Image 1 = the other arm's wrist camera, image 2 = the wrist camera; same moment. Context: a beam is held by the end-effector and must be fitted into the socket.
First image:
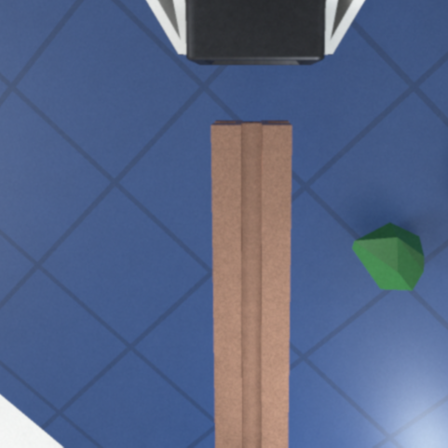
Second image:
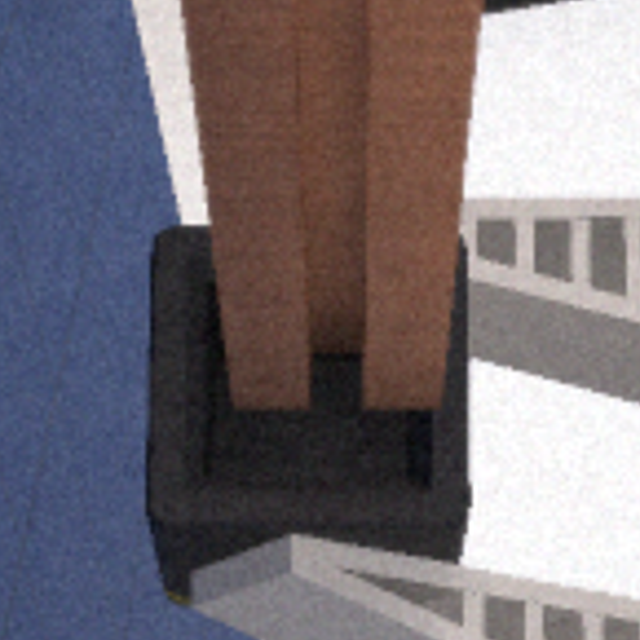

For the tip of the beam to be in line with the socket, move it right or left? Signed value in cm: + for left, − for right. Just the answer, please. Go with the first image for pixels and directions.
-0.07
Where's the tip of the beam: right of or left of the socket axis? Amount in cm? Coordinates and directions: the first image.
Left, 0.07 cm
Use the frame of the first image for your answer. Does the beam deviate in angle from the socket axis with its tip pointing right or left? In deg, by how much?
0 deg
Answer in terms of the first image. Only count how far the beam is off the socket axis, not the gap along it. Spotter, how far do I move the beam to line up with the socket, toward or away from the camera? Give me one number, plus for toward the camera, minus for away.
-2.1 mm
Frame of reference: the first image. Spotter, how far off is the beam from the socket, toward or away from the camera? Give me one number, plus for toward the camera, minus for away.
+2.1 mm
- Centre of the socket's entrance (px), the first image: (255, 62)
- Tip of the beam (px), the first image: (251, 122)
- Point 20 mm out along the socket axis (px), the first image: (255, 162)
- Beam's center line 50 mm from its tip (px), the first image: (251, 356)
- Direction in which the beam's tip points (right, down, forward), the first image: [0.00, -0.98, -0.18]
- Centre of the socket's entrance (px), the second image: (308, 373)
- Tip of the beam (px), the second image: (337, 311)
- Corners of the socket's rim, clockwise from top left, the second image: (206, 275), (412, 276), (414, 472), (202, 472)
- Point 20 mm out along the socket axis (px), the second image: (307, 278)
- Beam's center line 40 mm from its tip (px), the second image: (334, 70)
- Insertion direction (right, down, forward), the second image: [-0.01, 0.32, 0.95]
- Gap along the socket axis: 1.16 cm
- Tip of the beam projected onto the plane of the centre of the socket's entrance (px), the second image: (336, 364)
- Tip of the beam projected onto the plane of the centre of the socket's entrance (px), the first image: (251, 62)
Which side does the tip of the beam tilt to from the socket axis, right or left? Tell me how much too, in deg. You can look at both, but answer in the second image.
0 deg
